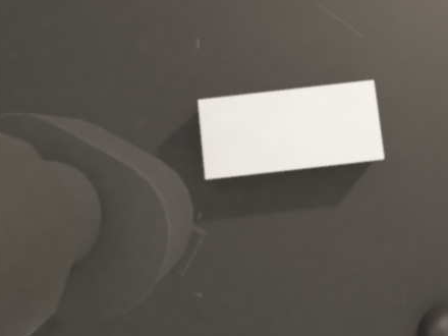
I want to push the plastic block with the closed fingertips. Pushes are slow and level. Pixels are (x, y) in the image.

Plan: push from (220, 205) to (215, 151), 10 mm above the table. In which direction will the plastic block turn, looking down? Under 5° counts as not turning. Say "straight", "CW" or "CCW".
CW

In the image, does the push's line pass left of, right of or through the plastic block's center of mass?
Left of it

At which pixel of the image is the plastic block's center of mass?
(290, 129)

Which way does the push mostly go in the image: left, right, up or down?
up
